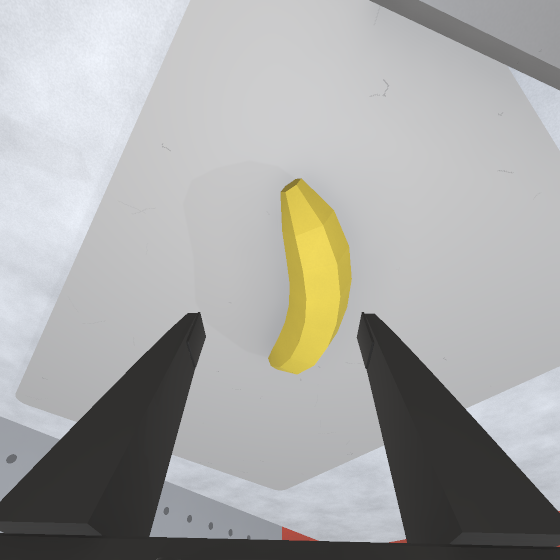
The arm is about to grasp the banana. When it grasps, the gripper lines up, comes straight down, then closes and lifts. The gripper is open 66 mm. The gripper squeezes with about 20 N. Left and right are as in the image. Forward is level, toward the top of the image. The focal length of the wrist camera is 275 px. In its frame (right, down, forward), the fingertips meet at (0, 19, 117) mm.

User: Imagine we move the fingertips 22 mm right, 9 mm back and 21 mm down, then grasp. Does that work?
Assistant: No.

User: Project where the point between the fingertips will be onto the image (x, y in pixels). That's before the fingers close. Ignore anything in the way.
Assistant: (325, 308)

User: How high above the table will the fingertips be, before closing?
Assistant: 37 mm
